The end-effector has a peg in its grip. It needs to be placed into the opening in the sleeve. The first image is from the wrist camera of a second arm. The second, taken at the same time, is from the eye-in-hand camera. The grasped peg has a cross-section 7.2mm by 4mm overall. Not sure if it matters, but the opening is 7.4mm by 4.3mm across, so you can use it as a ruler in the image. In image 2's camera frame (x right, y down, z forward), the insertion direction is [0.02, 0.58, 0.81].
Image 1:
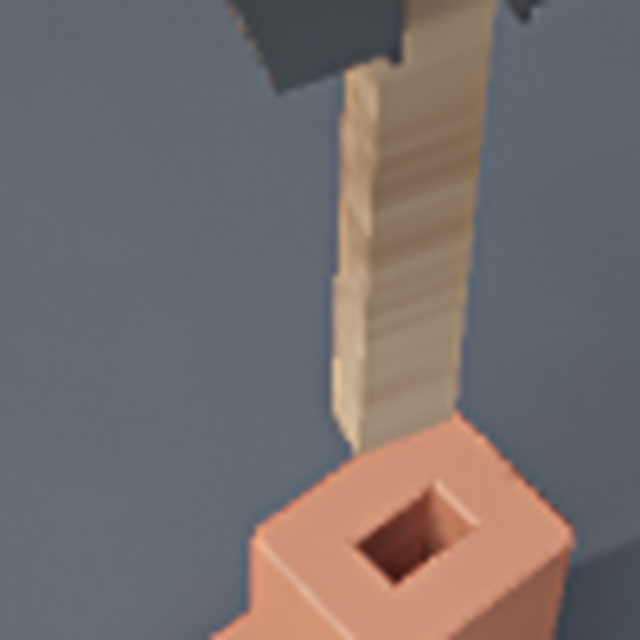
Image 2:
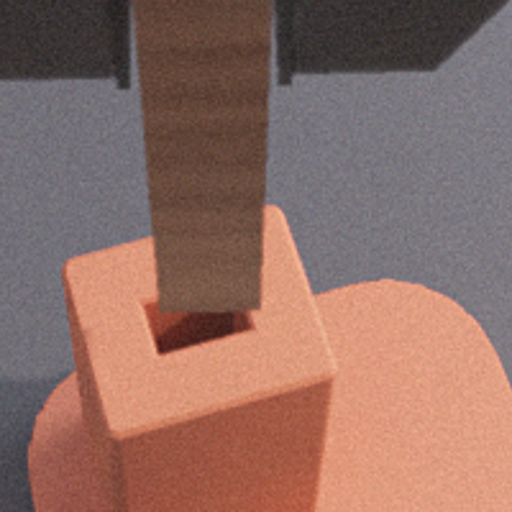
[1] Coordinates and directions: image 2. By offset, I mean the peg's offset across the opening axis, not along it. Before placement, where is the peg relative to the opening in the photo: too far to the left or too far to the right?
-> It's too far to the right.
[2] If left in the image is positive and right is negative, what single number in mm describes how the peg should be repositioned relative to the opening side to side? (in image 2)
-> +1.0 mm
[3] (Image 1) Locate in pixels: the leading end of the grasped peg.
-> [393, 414]
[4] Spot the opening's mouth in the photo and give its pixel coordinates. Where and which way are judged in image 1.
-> [415, 533]
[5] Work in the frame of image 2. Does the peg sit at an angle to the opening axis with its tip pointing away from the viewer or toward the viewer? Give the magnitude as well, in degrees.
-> 3° away
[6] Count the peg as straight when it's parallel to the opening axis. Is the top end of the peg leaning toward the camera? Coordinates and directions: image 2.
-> Yes
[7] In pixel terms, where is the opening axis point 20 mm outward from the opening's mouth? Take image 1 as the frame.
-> [431, 388]
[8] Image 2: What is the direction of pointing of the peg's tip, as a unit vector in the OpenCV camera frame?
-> [0.03, 0.55, 0.84]
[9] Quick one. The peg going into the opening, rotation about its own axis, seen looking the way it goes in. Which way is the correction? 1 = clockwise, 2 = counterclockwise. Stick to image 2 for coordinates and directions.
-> 2
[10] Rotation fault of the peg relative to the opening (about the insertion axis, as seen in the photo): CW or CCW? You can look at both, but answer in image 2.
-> CW
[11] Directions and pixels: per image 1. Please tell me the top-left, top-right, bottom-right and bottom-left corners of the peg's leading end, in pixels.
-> [332, 410], [427, 373], [453, 419], [357, 456]
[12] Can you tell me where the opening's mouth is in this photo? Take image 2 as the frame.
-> [196, 315]
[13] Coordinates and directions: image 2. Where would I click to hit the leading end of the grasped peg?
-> [209, 284]
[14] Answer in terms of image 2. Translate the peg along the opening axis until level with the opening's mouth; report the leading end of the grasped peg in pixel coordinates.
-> [209, 353]
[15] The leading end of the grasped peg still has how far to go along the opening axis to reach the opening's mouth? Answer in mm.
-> 12.5 mm
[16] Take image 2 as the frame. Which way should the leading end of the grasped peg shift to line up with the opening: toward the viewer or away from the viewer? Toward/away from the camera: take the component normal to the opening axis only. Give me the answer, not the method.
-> Away
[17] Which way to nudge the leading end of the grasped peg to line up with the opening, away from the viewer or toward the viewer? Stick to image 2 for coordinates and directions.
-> Away
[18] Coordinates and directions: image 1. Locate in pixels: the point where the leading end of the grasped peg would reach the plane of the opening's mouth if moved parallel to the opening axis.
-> [384, 502]
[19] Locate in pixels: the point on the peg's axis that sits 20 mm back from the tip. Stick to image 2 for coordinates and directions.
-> [206, 162]
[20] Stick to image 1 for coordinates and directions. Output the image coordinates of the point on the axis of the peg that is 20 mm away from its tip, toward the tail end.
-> [405, 240]
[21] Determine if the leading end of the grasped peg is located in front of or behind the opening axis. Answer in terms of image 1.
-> Behind
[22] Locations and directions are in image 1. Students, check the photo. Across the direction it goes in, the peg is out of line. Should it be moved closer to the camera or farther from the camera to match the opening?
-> Closer
